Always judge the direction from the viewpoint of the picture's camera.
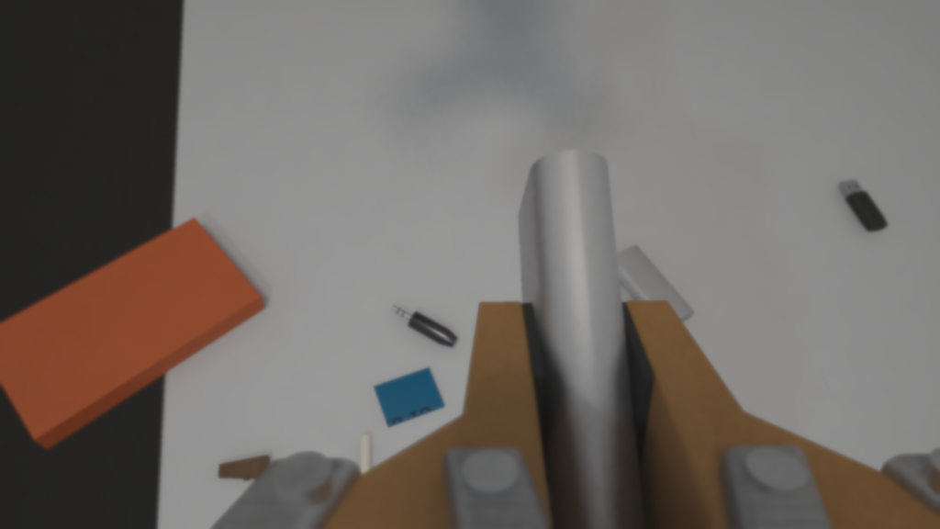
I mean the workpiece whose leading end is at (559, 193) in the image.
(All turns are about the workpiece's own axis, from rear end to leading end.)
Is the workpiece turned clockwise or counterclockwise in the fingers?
clockwise
